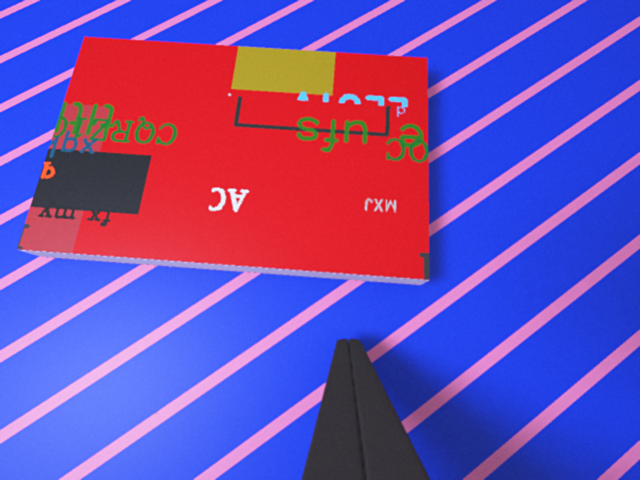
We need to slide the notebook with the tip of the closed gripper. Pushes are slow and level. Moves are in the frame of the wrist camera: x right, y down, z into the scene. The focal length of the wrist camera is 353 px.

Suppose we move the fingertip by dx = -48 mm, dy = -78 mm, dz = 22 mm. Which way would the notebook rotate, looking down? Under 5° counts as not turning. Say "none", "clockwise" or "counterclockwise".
none
